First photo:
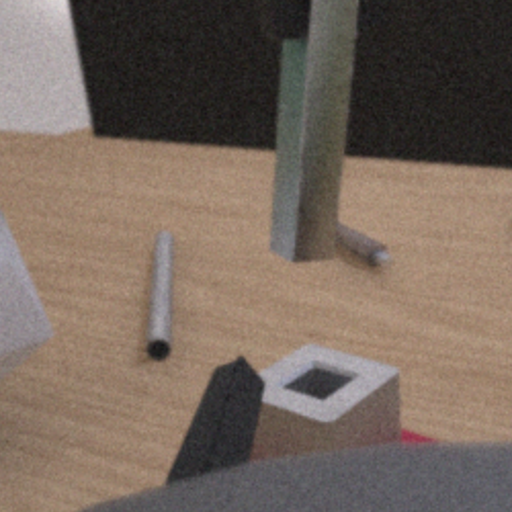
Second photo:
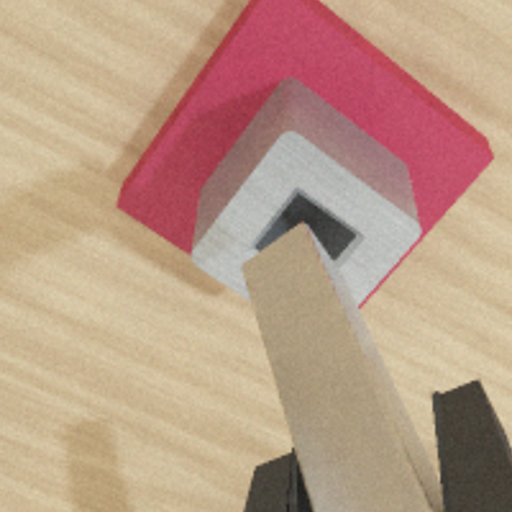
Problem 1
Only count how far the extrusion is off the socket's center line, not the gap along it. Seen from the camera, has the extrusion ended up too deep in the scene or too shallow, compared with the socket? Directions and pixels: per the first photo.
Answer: Too deep
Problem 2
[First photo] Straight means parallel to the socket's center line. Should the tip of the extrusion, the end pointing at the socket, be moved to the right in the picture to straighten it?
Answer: Yes
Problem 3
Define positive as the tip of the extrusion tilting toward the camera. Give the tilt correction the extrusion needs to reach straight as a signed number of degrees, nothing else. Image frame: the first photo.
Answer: -3.3
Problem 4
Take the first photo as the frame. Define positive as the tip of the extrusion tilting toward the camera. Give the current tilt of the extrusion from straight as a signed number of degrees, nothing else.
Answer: 3.3
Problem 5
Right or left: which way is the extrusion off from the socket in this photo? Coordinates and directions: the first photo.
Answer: It's off to the left.
